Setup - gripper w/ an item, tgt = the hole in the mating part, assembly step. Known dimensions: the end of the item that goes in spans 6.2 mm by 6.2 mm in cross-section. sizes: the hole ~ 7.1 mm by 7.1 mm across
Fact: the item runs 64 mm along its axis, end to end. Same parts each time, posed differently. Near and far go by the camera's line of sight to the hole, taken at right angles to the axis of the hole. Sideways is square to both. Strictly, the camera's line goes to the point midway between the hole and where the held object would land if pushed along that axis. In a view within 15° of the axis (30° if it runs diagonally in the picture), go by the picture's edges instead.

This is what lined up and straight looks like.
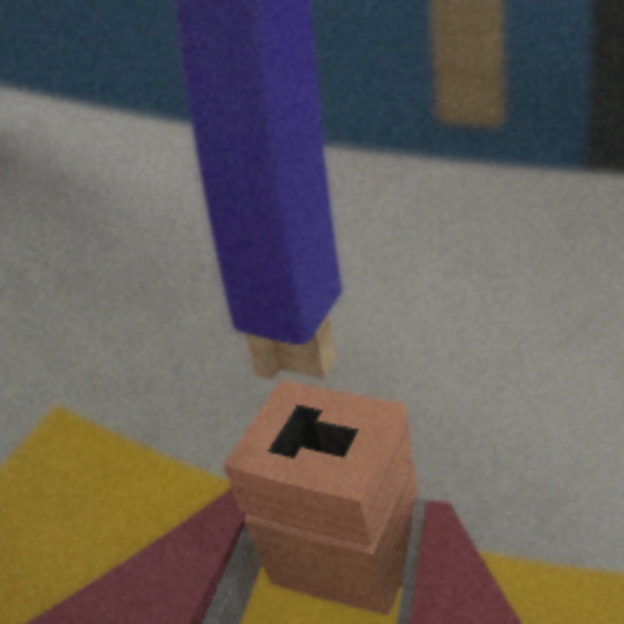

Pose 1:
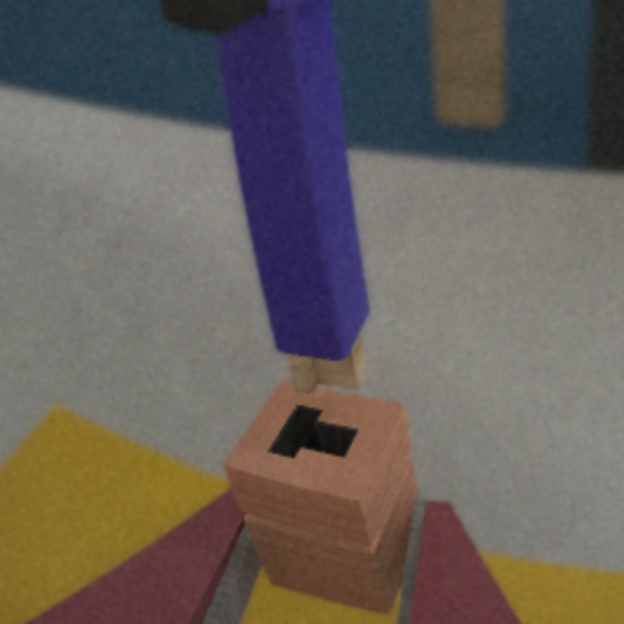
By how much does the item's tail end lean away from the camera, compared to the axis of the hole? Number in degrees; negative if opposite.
1
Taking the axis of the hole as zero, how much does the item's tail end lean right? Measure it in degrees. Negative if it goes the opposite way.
-1

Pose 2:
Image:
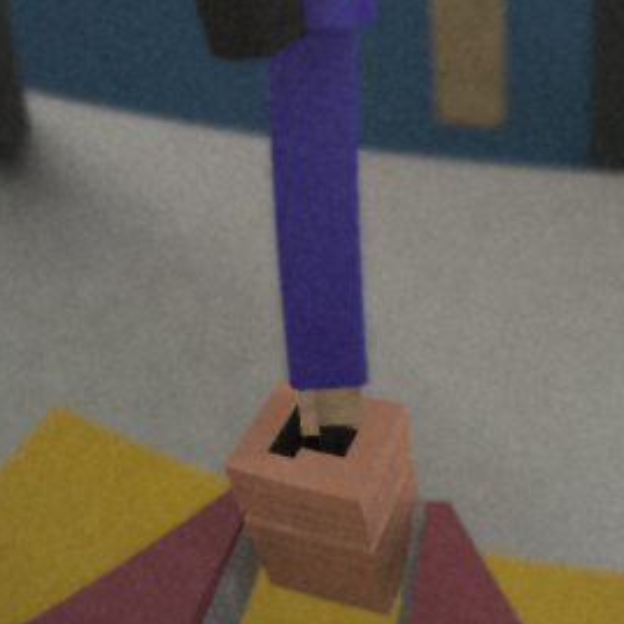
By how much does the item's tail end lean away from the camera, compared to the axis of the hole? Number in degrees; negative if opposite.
9
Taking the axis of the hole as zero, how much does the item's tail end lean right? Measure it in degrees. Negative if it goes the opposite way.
5

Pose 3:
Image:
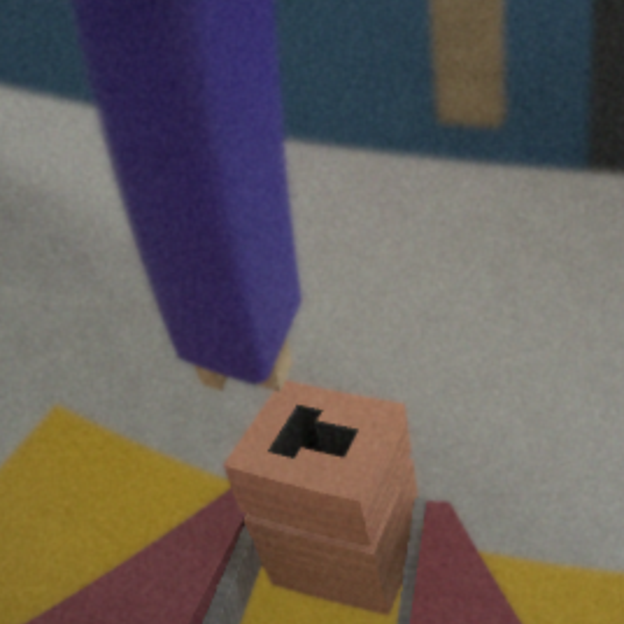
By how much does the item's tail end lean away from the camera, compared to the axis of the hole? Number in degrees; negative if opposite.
-19
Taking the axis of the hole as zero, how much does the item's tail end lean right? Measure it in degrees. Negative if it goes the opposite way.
0

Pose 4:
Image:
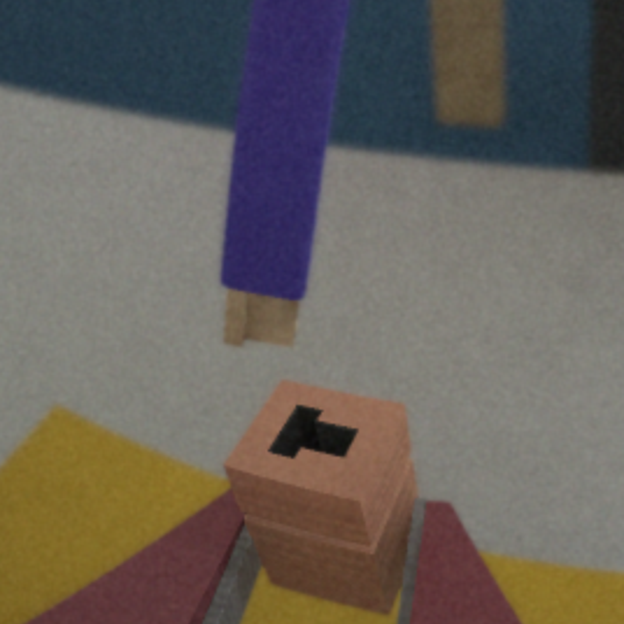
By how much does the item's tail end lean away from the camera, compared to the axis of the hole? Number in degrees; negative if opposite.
6
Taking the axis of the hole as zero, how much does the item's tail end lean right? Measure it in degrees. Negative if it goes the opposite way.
15
